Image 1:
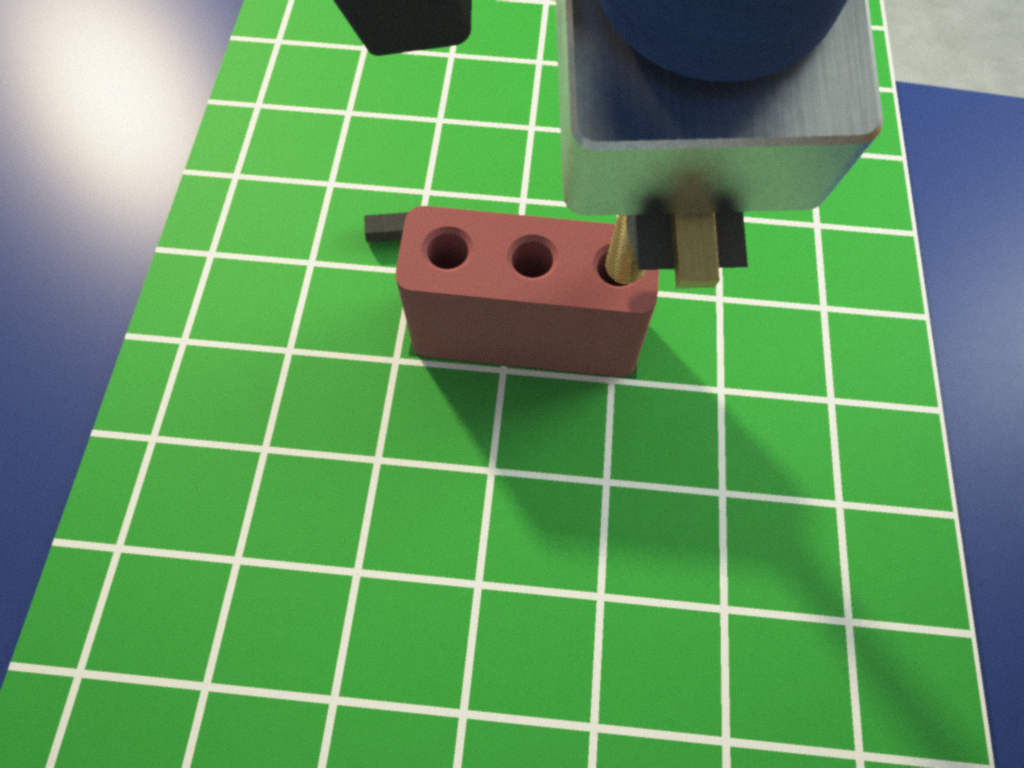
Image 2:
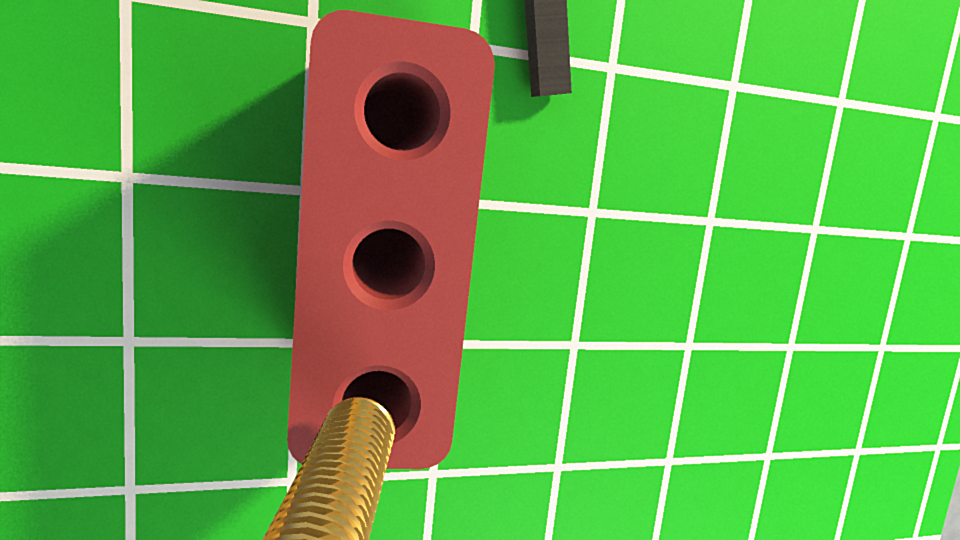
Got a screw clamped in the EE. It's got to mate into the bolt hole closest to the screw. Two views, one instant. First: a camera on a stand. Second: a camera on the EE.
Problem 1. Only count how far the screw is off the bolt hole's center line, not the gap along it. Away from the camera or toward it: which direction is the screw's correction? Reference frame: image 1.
Away from the camera.

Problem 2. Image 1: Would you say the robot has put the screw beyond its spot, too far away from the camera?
No

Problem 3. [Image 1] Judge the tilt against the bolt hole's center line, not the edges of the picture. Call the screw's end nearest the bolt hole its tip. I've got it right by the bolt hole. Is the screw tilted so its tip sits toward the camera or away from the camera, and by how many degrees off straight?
Tip away from the camera, 9.9°

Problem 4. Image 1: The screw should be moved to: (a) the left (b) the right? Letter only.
a

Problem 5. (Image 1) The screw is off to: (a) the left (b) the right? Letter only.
b
